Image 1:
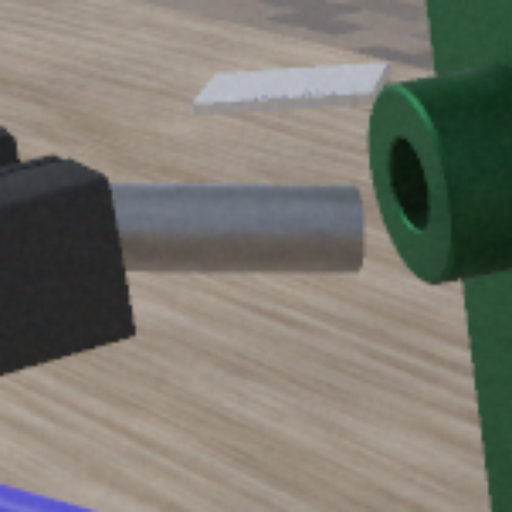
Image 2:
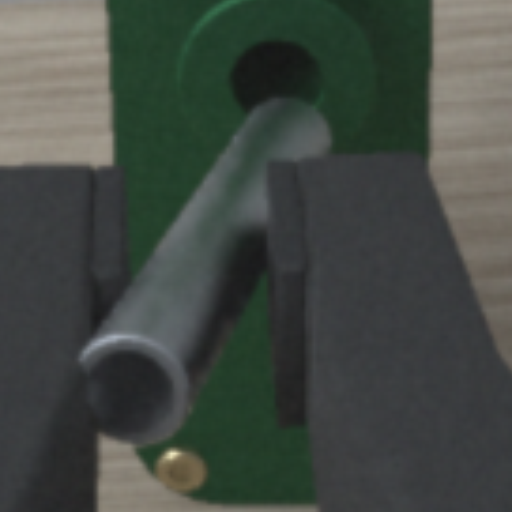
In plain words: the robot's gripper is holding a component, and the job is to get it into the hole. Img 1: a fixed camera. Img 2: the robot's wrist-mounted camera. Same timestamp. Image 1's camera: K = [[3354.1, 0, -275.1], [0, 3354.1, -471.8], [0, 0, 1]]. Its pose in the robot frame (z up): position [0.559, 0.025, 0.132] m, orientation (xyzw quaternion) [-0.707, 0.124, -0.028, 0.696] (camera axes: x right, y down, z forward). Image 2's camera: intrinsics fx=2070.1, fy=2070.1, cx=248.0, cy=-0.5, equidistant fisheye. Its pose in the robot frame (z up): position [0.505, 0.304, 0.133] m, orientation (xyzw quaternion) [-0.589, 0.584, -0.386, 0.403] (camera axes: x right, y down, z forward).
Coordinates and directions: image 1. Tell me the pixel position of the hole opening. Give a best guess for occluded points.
[408, 184]
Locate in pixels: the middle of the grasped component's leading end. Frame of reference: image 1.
[355, 229]
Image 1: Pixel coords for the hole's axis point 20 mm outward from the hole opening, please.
[198, 224]
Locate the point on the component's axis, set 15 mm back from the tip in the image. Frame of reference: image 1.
[187, 227]
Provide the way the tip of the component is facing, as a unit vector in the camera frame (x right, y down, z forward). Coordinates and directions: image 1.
[1.00, 0.02, 0.04]
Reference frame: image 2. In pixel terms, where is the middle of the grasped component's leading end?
[287, 140]
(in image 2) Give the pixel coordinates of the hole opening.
[276, 83]
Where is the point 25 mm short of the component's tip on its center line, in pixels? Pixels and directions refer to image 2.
[227, 236]
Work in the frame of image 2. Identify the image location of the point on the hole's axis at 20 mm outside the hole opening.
[275, 185]
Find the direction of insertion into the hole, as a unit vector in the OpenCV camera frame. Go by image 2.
[0.02, -0.38, 0.93]
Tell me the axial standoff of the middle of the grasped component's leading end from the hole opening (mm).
5.9
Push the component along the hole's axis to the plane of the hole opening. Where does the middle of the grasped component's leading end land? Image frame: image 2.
[287, 111]
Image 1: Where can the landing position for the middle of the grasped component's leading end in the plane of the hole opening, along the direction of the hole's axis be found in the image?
[416, 217]
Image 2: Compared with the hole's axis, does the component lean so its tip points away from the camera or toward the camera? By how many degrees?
9° away
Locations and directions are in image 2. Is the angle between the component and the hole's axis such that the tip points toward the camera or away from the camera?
away
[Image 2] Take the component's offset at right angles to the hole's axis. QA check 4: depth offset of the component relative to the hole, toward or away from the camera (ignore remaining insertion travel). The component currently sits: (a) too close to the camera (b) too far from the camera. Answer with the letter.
b
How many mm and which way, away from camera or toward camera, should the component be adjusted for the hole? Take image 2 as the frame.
2.8 mm toward the camera.
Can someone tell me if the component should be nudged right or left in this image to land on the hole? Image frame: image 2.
It should be nudged left.
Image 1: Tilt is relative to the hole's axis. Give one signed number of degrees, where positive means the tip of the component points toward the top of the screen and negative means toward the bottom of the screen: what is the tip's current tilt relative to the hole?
-11
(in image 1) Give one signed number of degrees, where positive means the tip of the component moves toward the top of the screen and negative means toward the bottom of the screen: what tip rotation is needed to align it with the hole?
11
